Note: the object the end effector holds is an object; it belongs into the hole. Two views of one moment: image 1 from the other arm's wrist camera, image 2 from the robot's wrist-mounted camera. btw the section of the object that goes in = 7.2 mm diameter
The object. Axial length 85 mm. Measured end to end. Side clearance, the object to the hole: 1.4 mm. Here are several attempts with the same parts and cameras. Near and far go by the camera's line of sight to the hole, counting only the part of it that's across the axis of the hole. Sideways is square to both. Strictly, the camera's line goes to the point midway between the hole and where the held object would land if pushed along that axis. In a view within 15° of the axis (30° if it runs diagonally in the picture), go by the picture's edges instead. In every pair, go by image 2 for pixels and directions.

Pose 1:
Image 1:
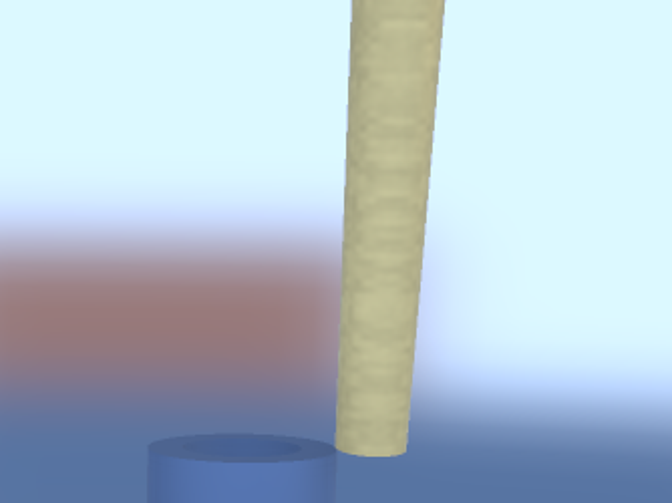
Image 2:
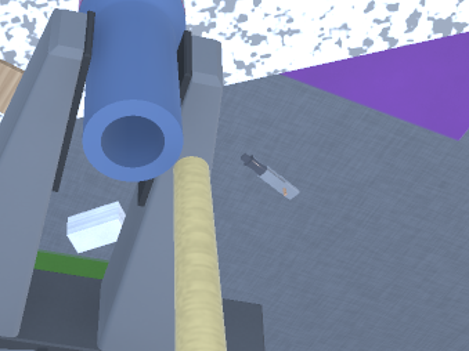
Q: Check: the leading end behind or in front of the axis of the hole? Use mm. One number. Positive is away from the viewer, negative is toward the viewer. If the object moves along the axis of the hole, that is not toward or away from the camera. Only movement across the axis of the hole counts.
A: 6
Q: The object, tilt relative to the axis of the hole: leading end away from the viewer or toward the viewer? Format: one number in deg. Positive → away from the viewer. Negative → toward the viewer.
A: -5.1
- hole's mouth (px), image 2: (132, 142)

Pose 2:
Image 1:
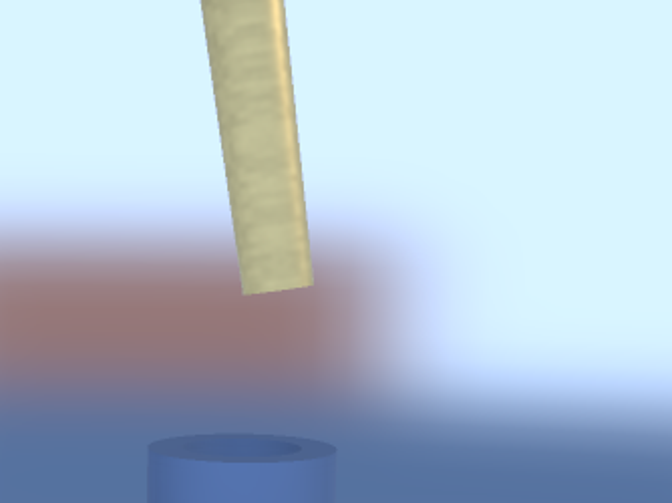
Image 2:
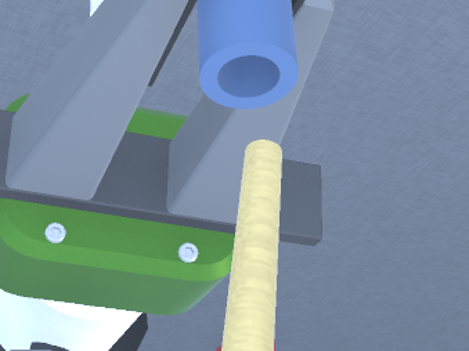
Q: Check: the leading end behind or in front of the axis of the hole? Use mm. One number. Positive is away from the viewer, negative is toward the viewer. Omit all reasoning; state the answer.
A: 3
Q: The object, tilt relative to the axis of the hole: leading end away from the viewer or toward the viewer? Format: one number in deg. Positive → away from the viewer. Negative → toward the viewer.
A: 5.6
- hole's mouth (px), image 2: (248, 77)

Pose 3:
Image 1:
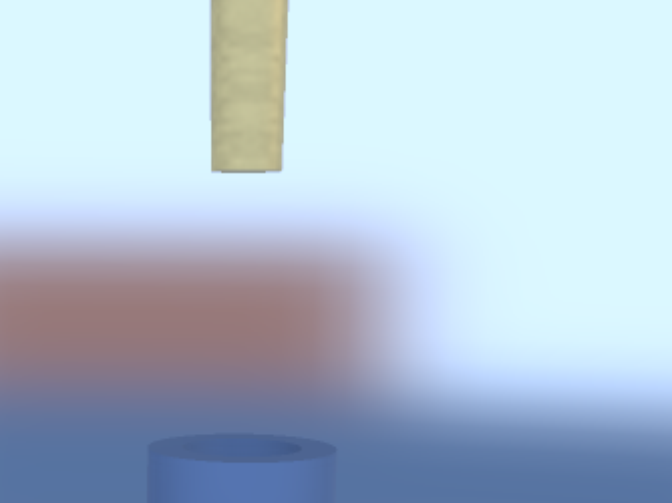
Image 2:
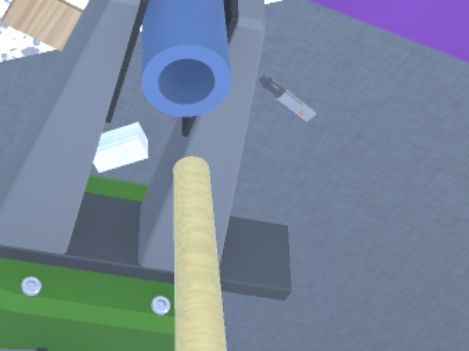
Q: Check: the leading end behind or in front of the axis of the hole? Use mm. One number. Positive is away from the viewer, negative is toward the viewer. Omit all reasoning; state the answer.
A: 0
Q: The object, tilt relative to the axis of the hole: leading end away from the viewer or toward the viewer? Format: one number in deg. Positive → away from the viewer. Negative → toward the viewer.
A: 0.0
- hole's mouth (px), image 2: (186, 82)

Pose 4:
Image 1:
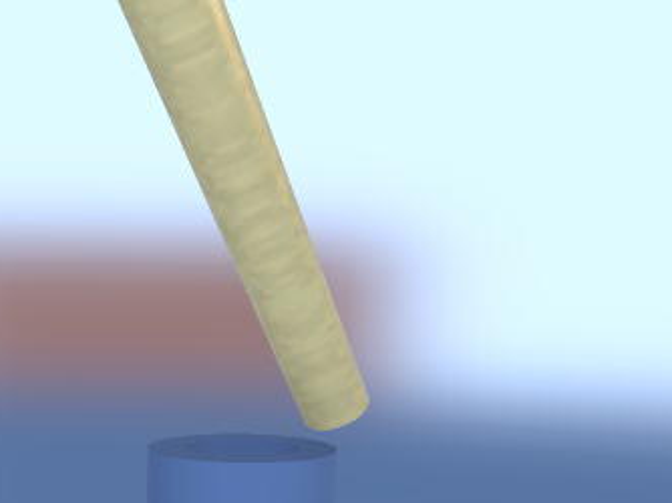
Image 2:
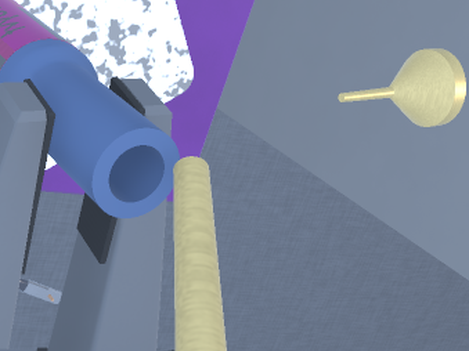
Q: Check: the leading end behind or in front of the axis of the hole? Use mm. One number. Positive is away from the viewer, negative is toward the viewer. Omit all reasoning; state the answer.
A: 6
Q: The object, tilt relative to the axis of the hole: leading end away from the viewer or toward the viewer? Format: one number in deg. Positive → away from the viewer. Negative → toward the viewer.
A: 7.8
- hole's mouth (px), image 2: (136, 174)
